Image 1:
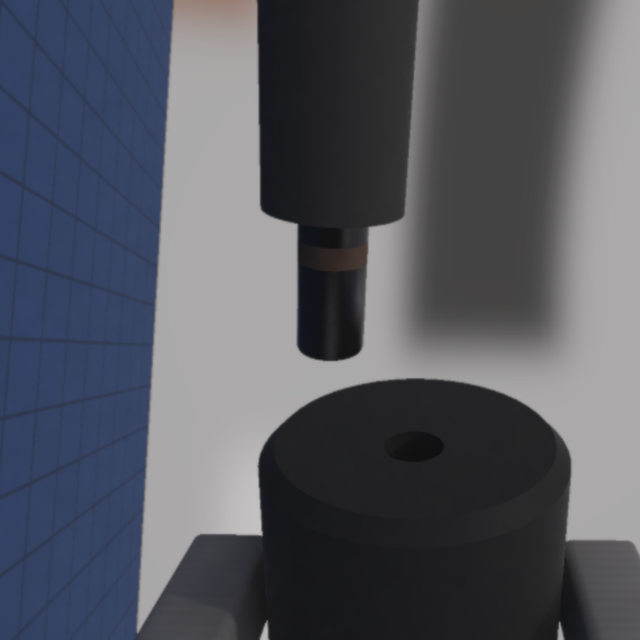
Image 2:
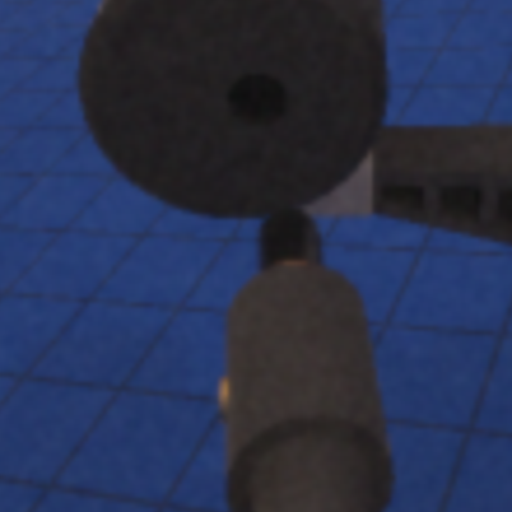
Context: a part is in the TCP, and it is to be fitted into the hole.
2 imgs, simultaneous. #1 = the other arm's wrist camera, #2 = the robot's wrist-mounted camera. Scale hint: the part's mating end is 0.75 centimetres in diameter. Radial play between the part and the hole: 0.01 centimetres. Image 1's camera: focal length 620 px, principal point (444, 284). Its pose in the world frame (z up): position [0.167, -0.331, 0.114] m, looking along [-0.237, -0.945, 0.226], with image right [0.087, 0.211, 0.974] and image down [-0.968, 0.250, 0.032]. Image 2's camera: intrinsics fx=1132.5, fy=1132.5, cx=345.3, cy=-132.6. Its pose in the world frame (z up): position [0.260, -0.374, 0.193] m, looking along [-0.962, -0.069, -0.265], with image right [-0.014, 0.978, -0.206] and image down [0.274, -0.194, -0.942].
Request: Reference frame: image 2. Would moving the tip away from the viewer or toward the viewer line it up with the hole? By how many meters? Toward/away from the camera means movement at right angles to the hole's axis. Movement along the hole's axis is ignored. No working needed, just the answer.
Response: Toward, 0.009 m
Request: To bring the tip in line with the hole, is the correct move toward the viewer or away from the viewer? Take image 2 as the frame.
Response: Toward
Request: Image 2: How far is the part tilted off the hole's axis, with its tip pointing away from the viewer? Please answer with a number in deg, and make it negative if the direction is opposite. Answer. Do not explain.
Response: 4
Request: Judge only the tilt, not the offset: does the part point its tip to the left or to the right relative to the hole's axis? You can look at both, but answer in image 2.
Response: Left
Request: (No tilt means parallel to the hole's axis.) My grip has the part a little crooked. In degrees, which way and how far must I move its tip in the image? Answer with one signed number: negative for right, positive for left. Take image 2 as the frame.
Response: -5°
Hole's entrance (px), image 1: (413, 445)
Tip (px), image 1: (330, 346)
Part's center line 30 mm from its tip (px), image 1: (337, 68)
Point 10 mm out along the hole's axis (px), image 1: (414, 372)
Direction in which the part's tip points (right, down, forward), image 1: [-0.09, 0.93, 0.35]
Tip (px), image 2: (288, 234)
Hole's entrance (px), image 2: (257, 99)
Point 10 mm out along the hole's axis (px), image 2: (251, 143)
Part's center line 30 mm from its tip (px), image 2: (304, 419)
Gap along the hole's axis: 0.015 m
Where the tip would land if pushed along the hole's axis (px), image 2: (293, 162)
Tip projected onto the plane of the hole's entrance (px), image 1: (333, 463)
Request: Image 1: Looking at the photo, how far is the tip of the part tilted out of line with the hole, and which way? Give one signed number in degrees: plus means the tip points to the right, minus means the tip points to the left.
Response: -3°
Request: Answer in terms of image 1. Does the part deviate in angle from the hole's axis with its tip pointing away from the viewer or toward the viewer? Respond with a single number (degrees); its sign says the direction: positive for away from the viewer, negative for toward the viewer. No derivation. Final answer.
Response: 6
